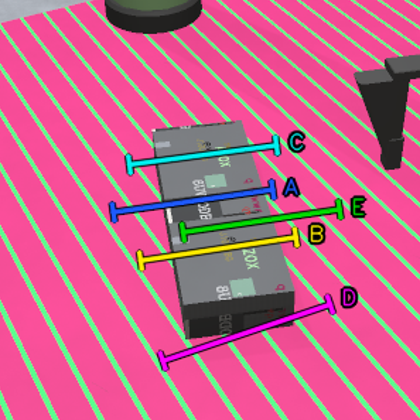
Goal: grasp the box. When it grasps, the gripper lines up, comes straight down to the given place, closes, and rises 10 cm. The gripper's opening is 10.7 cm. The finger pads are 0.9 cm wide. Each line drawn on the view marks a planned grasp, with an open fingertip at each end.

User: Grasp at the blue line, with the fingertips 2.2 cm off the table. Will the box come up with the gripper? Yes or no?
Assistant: Yes
